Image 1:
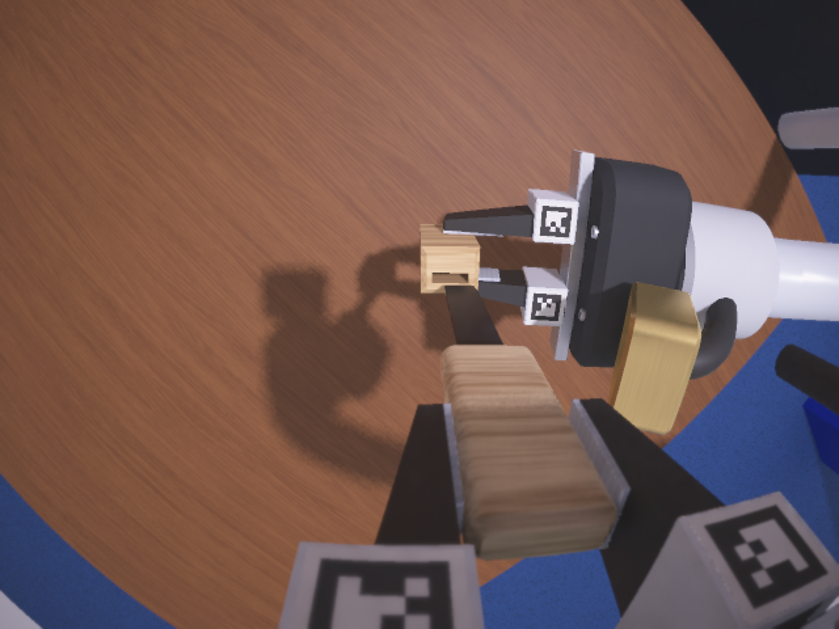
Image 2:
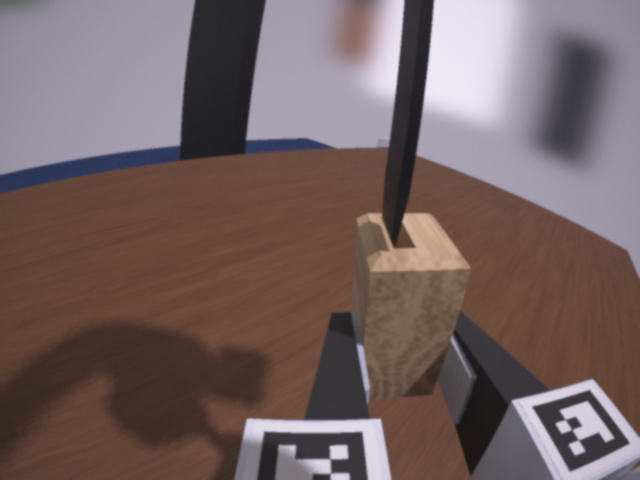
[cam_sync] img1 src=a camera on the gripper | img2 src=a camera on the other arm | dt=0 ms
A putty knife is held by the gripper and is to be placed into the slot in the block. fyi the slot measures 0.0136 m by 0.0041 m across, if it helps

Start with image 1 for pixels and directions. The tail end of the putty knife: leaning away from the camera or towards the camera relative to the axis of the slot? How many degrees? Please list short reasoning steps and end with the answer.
If it were straight, the putty knife would be seen about 22° from end-on
It's seen about 18° from end-on
Its tail end leans 22 - 18 = 4° towards the camera, so its tip points away from the camera
So: Towards, 4 degrees
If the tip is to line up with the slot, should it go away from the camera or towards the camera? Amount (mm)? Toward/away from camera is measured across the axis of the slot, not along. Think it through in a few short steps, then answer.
Image 1: tip at [459, 286], slot at [450, 278]
Image 2: tip at [388, 227], slot at [396, 231]
Let g be the gap along the axis, d the offset away from image 1's camera, and s the offset to the right in image 1
s ≈ 2.4 mm
In image 1 it looks 3.6 mm out along the axis: 0.35 g + 0.94 d - 0.02 s = 3.6
In image 2 it looks 0.5 mm out along the axis: 0.9 g - 0.21 d - 0.37 s = 0.5
Solving: g = 2.3 mm, d = 3.0 mm
So: Towards, 3.0 mm
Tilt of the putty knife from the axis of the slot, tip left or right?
Left
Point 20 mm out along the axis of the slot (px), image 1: [454, 299]
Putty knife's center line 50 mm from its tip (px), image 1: [479, 342]
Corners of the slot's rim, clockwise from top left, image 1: [431, 272], [468, 272], [468, 283], [431, 283]
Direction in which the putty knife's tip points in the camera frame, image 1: [-0.02, -0.35, 0.94]
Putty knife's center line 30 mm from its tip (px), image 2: [412, 54]
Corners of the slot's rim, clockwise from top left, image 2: [380, 216], [399, 216], [416, 248], [393, 248]
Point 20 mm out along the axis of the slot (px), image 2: [405, 125]
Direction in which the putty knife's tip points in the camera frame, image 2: [-0.07, 0.88, 0.47]
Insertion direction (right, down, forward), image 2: [0.01, 0.89, 0.46]
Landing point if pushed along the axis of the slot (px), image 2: [387, 238]
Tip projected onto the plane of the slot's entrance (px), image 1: [458, 284]
